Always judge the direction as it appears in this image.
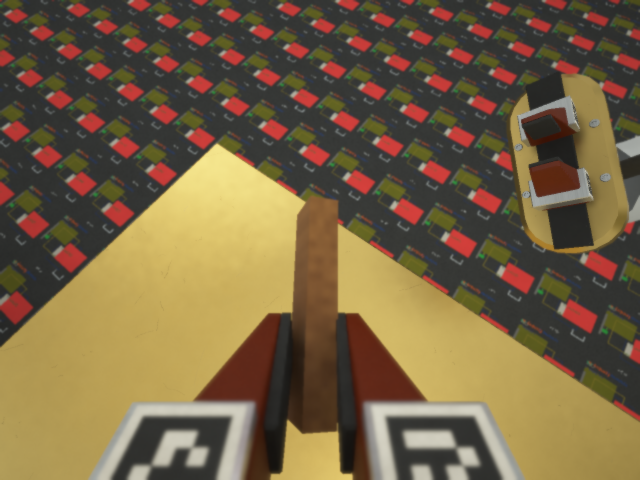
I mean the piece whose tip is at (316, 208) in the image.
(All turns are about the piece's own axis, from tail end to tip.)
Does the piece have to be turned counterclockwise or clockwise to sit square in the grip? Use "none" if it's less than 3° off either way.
counterclockwise
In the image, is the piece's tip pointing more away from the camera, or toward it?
away
